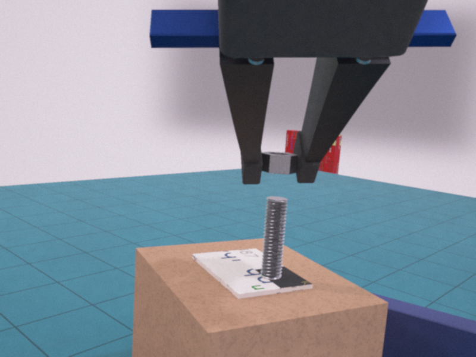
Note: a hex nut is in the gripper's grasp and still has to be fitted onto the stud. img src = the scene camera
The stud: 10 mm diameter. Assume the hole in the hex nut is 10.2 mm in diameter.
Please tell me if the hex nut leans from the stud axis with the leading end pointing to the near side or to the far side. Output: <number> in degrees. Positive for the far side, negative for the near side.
0

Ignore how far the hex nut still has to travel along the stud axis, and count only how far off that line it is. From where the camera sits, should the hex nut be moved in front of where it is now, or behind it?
in front

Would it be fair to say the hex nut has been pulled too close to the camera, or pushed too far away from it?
pushed

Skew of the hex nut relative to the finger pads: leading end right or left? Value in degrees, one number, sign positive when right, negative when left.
-4

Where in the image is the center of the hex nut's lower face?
(277, 171)

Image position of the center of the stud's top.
(277, 198)

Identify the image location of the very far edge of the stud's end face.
(277, 196)

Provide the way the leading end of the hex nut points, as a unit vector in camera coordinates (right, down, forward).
[-0.07, 0.99, 0.15]

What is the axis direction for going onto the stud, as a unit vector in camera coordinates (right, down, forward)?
[-0.07, 0.99, 0.15]

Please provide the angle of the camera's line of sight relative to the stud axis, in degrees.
79°

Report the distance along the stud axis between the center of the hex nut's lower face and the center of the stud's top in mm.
11.3 mm

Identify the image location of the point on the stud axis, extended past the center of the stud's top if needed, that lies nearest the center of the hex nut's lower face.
(279, 173)

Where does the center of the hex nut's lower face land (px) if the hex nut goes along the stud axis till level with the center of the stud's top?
(276, 195)
